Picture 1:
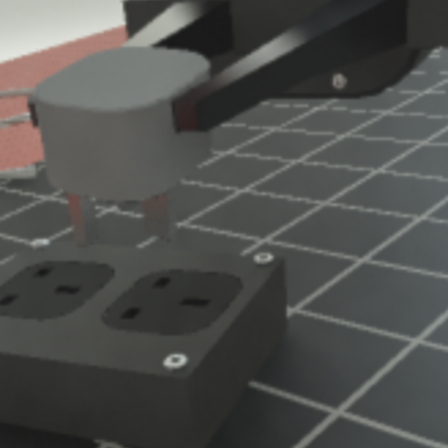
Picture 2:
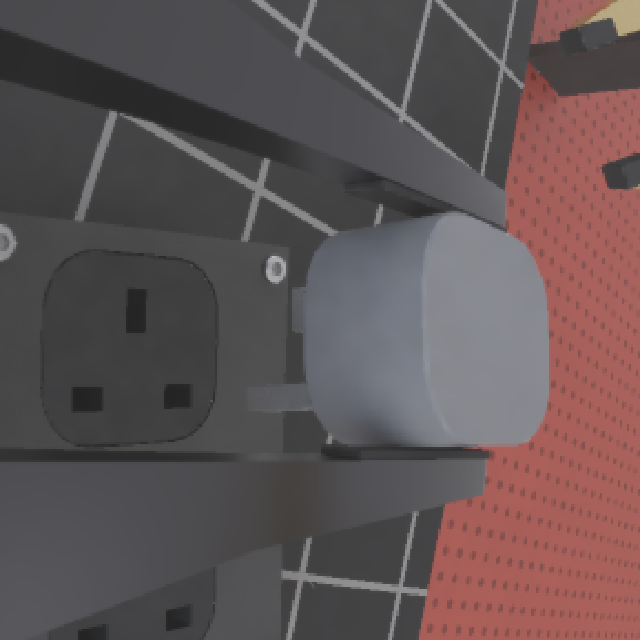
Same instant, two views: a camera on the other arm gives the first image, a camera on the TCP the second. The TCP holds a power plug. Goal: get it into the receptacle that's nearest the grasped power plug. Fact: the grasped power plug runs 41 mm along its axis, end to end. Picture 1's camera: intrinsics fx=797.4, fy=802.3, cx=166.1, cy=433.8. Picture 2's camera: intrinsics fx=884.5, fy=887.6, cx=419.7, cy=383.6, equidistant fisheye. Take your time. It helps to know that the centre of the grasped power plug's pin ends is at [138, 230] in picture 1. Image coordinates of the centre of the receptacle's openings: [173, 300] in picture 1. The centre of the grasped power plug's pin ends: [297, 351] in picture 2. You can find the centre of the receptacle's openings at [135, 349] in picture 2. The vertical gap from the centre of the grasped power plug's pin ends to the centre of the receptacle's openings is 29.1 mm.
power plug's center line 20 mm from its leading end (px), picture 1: [131, 160]
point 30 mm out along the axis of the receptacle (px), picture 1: [161, 206]
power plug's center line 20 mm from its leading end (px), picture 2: [386, 343]
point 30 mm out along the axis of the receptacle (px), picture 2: [235, 354]
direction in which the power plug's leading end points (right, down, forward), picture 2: [-0.85, 0.05, 0.53]
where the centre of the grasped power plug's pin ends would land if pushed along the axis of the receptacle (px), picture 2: [198, 347]
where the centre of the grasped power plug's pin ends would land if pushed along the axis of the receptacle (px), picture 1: [152, 324]
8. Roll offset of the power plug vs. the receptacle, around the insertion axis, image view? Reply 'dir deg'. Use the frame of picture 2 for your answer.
cw 4
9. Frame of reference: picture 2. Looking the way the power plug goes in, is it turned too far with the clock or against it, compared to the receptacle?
With it
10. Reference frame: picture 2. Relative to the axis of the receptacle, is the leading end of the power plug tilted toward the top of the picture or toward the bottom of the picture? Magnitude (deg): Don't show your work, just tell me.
6° down
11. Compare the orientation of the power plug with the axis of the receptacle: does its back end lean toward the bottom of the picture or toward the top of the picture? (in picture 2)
up
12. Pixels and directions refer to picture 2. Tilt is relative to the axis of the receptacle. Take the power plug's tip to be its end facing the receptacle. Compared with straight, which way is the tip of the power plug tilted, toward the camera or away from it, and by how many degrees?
Toward the camera, 5°
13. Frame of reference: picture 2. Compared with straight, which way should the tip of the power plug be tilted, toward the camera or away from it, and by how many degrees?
Away from the camera, 5°
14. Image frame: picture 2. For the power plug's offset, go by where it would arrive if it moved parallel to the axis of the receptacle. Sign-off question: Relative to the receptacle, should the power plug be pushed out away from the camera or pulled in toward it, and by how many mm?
In toward the camera, 16 mm
